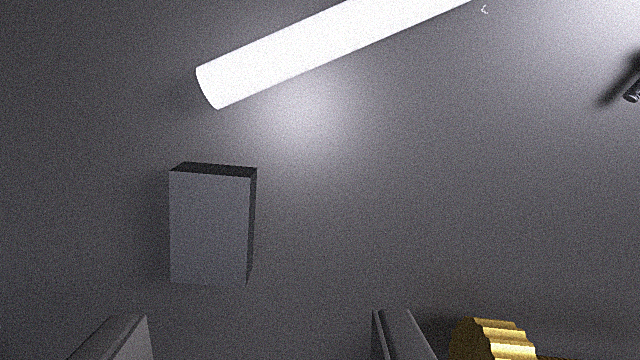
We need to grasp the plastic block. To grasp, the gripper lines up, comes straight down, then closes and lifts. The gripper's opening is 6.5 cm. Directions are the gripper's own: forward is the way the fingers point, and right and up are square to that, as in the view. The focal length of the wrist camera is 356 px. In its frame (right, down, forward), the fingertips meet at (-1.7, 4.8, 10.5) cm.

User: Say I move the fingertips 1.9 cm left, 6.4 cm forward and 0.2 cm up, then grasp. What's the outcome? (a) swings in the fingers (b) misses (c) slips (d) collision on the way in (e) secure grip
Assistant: e

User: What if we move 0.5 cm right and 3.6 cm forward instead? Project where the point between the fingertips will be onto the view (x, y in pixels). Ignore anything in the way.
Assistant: (286, 276)

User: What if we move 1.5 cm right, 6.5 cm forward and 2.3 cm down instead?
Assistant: (314, 287)
